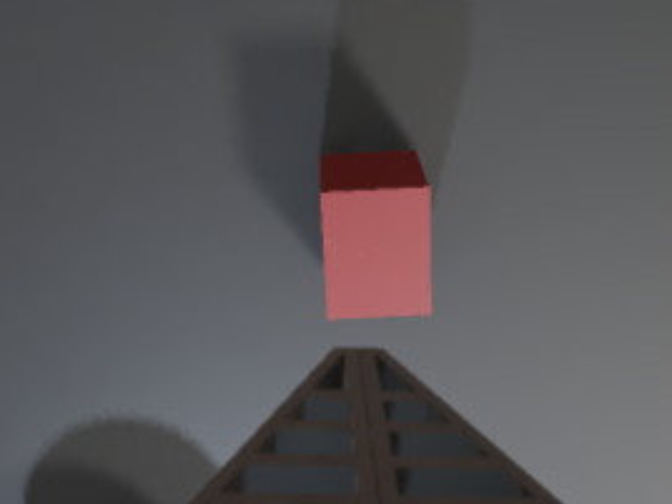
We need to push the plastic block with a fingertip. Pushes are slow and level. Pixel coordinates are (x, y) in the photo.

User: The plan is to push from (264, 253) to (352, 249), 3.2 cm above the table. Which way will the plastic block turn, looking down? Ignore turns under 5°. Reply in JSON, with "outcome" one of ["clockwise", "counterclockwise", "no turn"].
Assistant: {"outcome": "no turn"}
